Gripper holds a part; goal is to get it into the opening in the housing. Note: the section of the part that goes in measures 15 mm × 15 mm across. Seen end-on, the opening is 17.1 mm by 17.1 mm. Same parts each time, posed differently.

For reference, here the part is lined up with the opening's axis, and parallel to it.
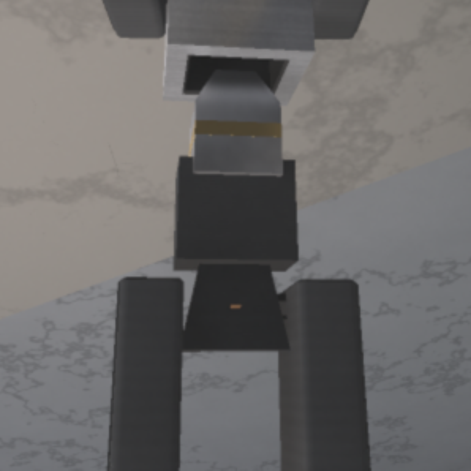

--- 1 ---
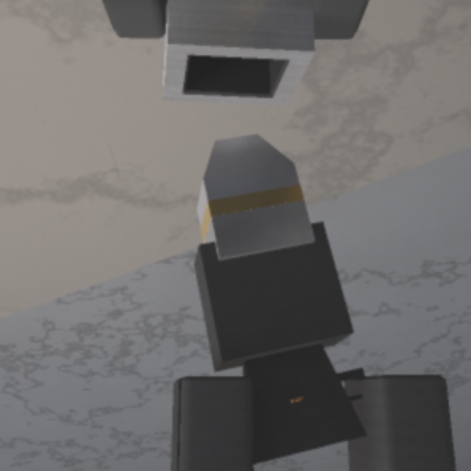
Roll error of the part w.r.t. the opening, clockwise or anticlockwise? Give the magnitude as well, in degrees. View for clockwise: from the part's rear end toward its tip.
0°
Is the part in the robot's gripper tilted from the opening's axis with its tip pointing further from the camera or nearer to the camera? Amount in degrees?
further, 4°
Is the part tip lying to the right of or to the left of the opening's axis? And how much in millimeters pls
0 mm
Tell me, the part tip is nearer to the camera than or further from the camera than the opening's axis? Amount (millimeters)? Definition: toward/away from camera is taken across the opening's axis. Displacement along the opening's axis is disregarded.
nearer, 6 mm
